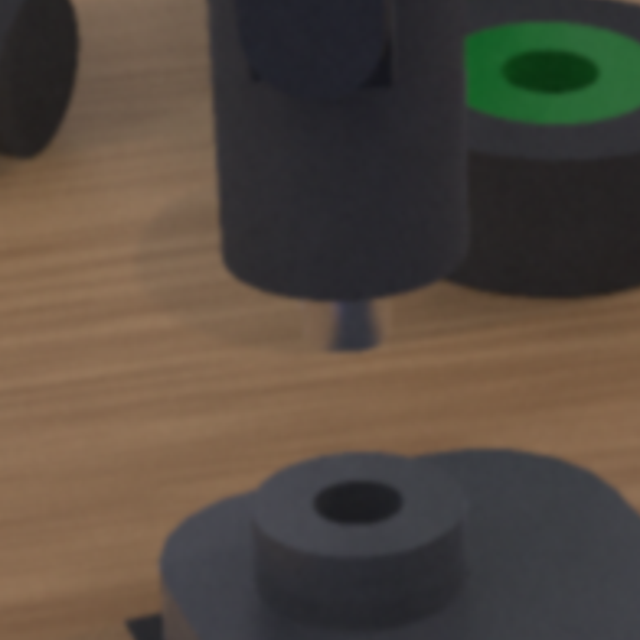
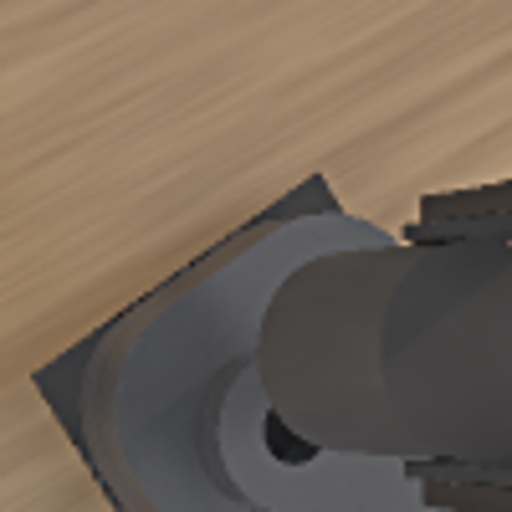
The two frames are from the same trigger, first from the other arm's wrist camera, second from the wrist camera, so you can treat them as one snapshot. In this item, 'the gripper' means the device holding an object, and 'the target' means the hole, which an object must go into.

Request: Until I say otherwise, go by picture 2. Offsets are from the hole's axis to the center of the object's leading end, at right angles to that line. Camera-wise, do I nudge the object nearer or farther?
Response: farther
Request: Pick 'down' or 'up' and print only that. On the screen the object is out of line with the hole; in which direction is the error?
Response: up
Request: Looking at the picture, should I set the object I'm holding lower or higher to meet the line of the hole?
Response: lower
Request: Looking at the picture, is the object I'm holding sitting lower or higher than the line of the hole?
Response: higher
